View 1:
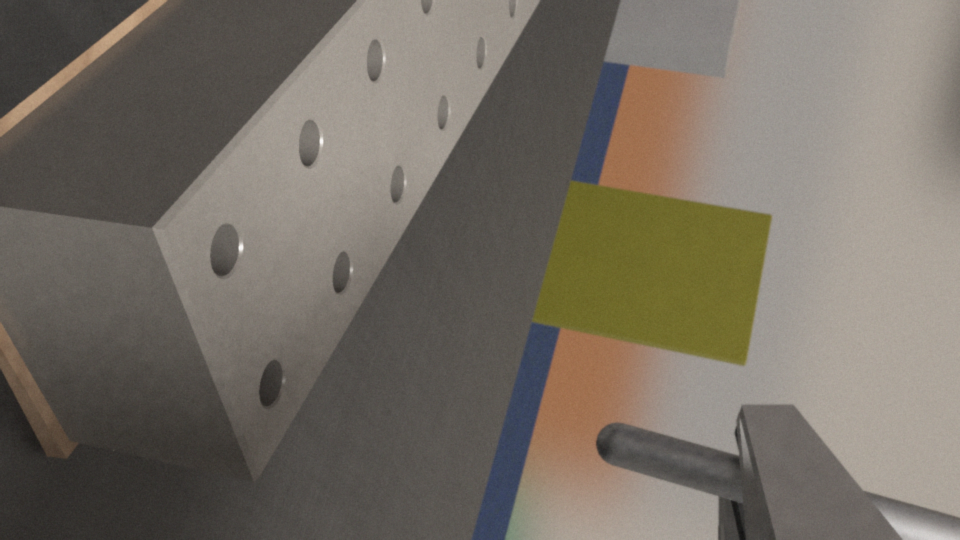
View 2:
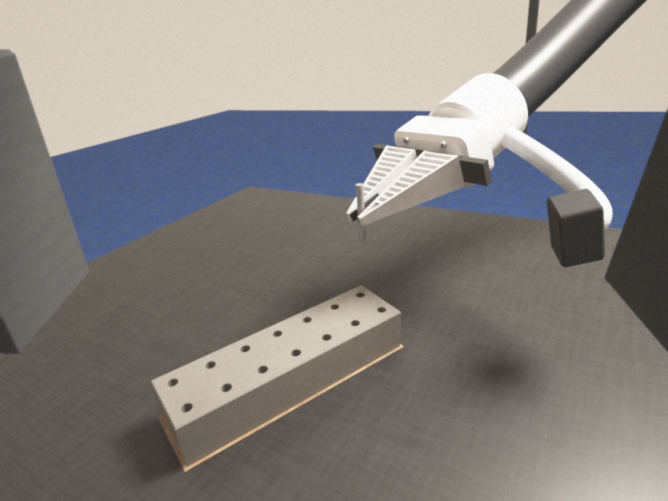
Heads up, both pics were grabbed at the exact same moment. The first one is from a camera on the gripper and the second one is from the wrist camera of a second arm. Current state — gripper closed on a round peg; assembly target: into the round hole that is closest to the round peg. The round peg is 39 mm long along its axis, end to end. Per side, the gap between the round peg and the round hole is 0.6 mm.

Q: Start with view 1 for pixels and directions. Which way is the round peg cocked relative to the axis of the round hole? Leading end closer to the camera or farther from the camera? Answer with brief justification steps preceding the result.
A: If it were straight, the round peg would be seen about 82° from end-on
It's seen about 85° from end-on
Its back end leans 85 - 82 = 3° farther from the camera, so its leading end points closer to the camera
Final answer: closer
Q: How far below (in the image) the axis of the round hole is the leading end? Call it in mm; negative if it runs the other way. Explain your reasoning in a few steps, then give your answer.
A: Leading end at [597, 438], round hole at [272, 383]
Gap along the axis ≈ 44.0 mm
Pushed straight in, it lands at [265, 376]
Its miss has a component of 5.4 px up in the image
Scale that way ≈ 7.68 px/mm
Offset = 5.4 / 7.68 = 0.7 mm
Final answer: -0.7
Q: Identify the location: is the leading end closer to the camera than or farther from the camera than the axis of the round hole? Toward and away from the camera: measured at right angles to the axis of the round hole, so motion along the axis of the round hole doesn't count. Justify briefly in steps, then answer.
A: View 1: leading end at [597, 438], round hole at [272, 383]
View 2: leading end at [362, 241], round hole at [360, 294]
Let g be the gap along the axis, d the offset away from view 1's camera, and s the offset downward in view 1
s ≈ -0.7 mm
In view 1 it looks 37.8 mm out along the axis: 0.88 g + 0.47 d = 37.8
In view 2 it looks 2.1 mm across the axis (right is positive): -0.97 d + 0.23 s = 2.1
Solving: g = 44.2 mm, d = -2.3 mm
Final answer: closer
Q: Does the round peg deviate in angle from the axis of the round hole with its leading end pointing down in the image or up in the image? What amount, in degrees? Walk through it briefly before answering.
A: Leading end at [597, 438]
30 mm back along its center line: [863, 514]
If it were straight, that would be at [870, 489]
The difference has a component of 26.5 px down in the image
At about 9.34 px/mm, that's 26.5 / 9.34 = 2.8 mm
Its back end leans asin(2.8 / 30) = 5° that way, so its leading end points up in the image
Final answer: up, 5 degrees
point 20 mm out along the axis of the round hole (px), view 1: [412, 409]
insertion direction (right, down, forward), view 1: [-0.95, -0.13, 0.29]
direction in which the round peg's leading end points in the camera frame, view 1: [-0.94, -0.23, 0.24]
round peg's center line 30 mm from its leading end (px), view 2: [360, 198]
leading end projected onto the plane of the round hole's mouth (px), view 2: [363, 295]
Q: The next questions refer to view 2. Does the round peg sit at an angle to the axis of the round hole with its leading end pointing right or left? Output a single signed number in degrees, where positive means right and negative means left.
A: 2
